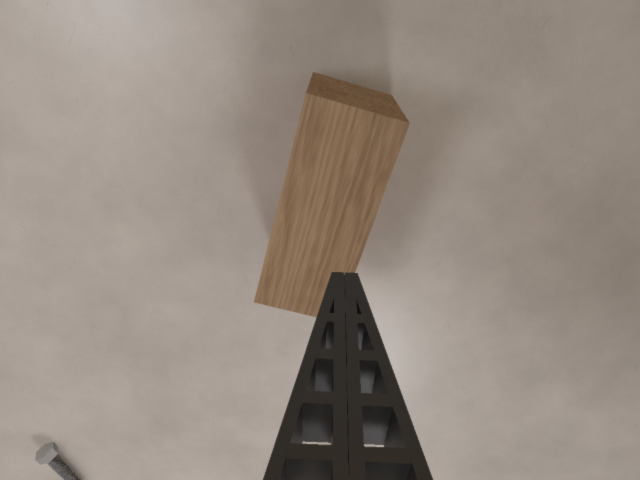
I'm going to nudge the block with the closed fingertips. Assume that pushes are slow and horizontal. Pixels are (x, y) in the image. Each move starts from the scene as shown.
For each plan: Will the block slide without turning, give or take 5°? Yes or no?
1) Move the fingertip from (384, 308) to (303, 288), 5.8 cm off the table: No
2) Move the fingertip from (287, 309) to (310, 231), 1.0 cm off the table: Yes
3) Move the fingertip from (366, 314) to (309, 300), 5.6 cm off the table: No
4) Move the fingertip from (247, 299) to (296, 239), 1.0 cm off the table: Yes
